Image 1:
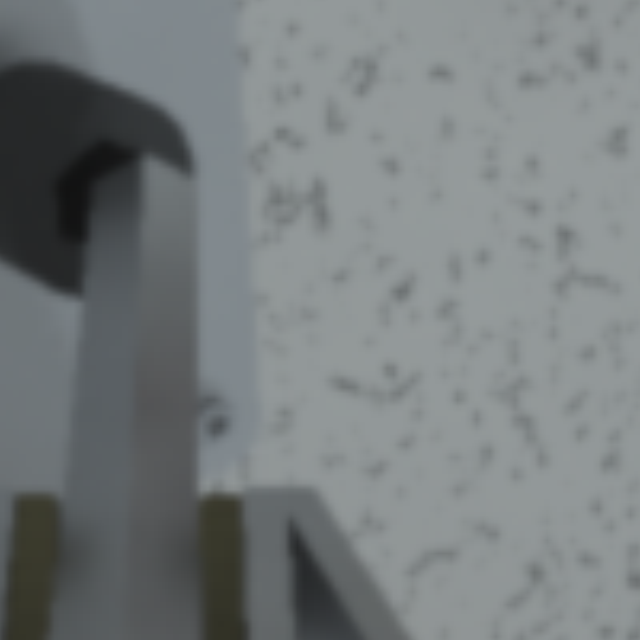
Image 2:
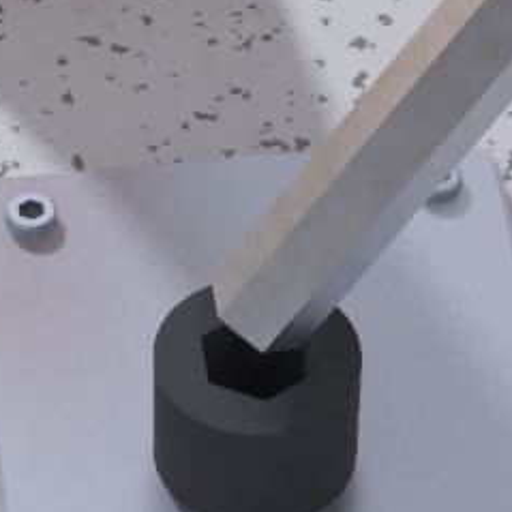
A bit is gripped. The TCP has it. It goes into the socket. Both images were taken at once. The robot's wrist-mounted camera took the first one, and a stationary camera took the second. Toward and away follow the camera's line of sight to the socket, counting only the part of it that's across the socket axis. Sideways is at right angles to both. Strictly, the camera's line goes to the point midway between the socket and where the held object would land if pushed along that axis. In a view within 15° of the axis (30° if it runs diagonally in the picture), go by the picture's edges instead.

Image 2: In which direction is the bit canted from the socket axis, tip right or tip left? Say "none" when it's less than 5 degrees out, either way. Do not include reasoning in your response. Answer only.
left

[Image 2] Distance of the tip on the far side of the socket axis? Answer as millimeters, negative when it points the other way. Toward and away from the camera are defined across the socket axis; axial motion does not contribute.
-1

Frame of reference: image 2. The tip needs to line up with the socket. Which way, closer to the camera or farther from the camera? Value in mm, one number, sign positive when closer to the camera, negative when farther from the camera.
-1

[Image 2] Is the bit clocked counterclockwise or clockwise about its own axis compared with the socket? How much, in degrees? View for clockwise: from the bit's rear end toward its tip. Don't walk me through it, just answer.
clockwise, 2 degrees

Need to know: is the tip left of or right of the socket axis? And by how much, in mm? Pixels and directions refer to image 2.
0 mm

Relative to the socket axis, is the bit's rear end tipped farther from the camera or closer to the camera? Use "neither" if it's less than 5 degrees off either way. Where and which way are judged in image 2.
farther

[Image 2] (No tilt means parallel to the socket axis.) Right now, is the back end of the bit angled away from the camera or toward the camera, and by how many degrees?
Away from the camera, 10 degrees
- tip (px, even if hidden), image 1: (146, 206)
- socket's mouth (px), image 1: (104, 197)
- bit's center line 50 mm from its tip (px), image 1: (129, 584)
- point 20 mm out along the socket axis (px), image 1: (268, 274)
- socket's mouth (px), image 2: (257, 354)
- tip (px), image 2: (251, 317)
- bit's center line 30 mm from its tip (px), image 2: (491, 34)
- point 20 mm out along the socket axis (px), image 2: (262, 165)
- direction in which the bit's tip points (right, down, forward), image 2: [-0.59, 0.64, 0.50]
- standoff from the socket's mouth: 5 mm
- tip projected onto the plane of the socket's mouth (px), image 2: (250, 360)
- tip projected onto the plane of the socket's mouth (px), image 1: (111, 189)

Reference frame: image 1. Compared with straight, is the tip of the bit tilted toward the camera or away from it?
The tip is tilted 27° away from the camera.

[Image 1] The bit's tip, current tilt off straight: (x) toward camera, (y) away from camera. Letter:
y

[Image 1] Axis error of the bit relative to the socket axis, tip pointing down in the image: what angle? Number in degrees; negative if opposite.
-21
